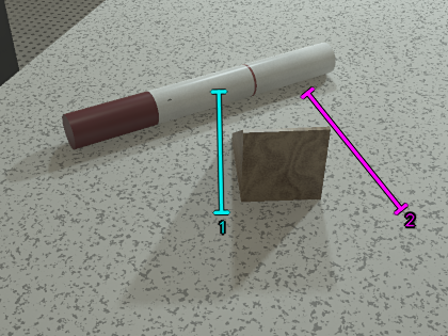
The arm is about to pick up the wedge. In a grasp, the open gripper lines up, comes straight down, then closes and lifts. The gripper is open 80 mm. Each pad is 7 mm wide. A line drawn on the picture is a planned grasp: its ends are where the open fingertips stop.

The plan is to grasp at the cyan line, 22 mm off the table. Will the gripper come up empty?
Yes.
